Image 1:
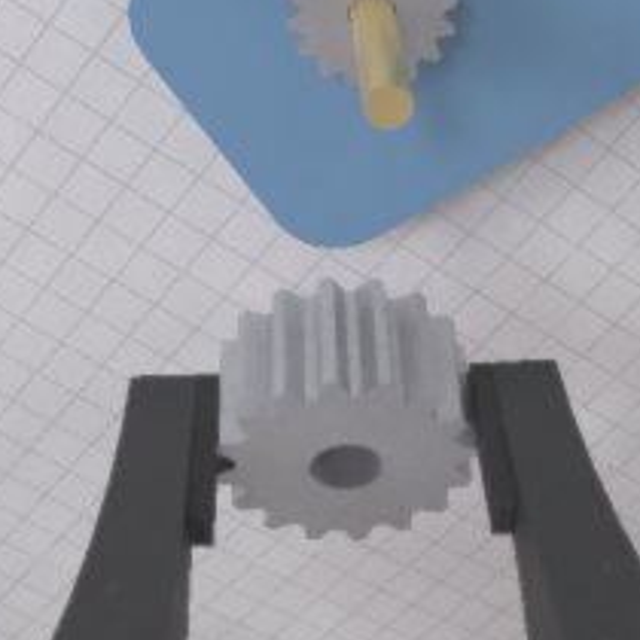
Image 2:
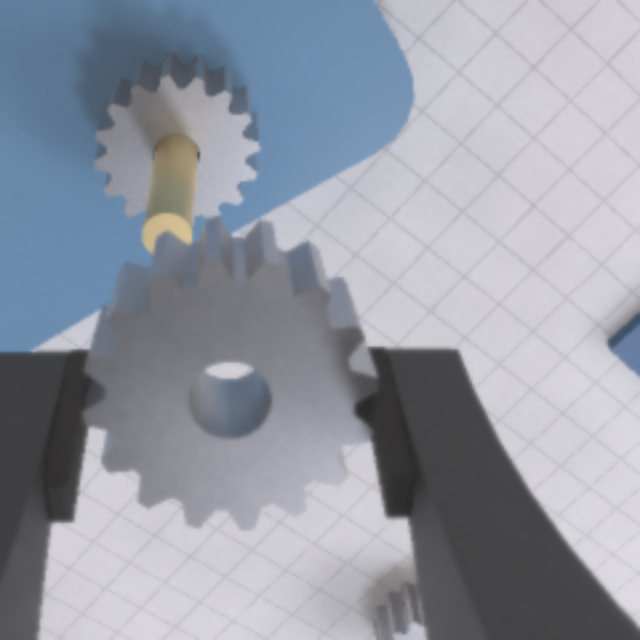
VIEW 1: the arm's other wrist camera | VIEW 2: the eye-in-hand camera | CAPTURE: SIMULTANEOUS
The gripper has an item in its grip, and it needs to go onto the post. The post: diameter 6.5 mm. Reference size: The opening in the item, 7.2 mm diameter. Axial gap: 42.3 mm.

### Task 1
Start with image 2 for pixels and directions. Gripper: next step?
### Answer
Swing the item's rear end 9° away from the camera, pivoting on its leading end. Move the item 7.5 mm left and 8.3 mm away from the camera. Then push it straight on.
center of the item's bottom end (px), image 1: (341, 363)
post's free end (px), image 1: (388, 107)
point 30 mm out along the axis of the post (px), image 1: (409, 235)
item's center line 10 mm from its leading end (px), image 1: (345, 437)
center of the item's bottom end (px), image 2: (228, 344)
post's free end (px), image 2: (167, 236)
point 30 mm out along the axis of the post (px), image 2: (154, 351)
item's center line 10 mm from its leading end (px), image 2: (229, 384)
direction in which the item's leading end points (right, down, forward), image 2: [-0.11, -0.42, 0.90]
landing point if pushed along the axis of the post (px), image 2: (228, 180)
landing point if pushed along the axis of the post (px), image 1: (327, 162)
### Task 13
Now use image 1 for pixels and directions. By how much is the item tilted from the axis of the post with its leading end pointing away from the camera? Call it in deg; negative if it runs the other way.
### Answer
-9
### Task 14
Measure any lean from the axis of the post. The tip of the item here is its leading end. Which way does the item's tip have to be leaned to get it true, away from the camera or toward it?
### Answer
Away
